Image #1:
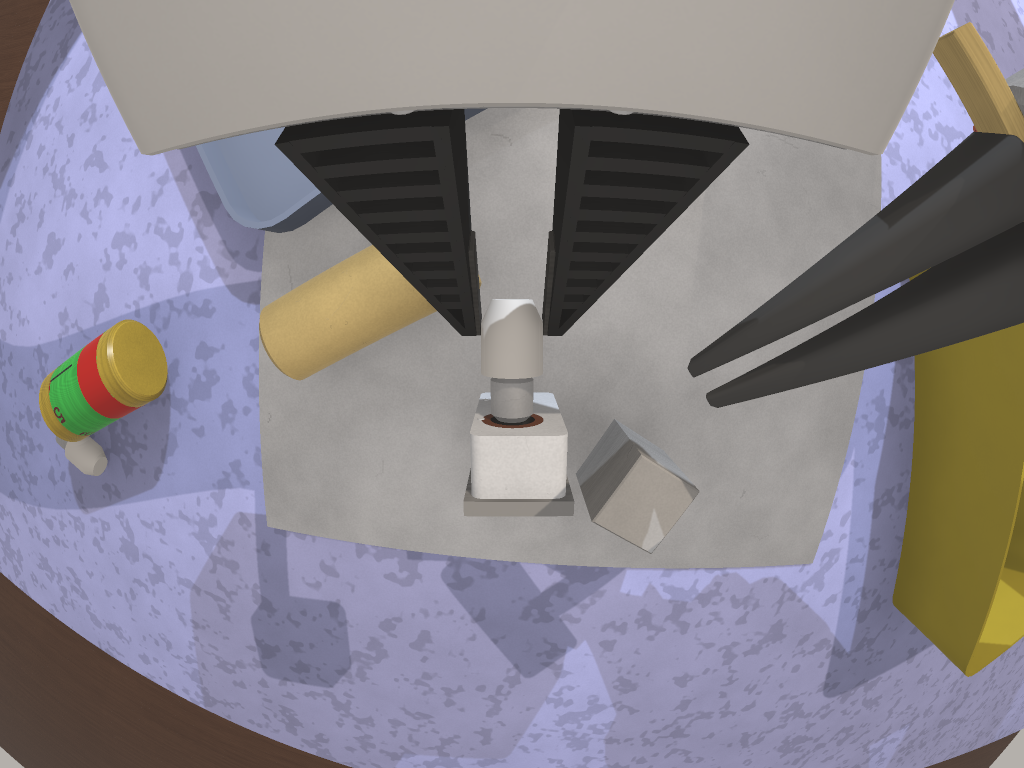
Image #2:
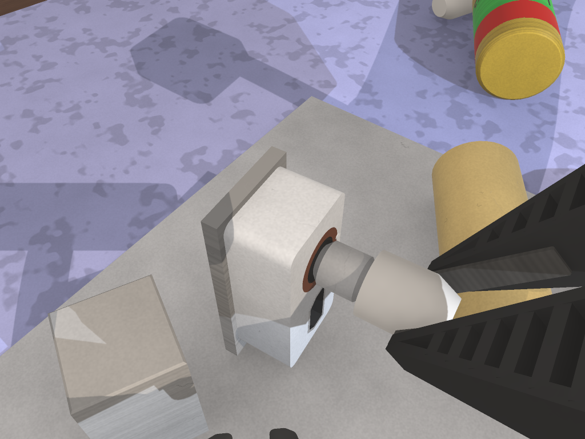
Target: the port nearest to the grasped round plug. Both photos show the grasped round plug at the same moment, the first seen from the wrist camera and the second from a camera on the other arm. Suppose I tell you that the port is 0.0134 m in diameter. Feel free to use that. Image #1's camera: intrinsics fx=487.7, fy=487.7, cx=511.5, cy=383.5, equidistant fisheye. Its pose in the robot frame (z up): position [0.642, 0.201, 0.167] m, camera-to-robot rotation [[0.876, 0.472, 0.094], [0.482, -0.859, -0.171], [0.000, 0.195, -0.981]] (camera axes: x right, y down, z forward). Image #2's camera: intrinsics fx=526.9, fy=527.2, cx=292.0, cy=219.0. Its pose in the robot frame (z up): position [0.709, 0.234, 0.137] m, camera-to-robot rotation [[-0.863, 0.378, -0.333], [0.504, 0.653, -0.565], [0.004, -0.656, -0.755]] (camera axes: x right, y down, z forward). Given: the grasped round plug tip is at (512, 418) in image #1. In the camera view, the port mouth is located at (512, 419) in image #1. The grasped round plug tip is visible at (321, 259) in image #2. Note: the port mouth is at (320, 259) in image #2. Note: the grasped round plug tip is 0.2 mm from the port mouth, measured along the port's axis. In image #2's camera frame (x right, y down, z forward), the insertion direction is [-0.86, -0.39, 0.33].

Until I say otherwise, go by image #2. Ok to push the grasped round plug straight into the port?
Yes. It's lined up and straight, so slide it straight in.
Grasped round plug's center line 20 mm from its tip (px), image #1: (512, 352)
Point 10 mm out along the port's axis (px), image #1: (512, 386)
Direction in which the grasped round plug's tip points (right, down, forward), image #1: [0.00, 0.98, 0.20]
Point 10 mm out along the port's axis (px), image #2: (354, 276)
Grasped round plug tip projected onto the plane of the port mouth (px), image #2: (320, 259)
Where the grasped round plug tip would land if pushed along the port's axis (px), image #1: (512, 419)
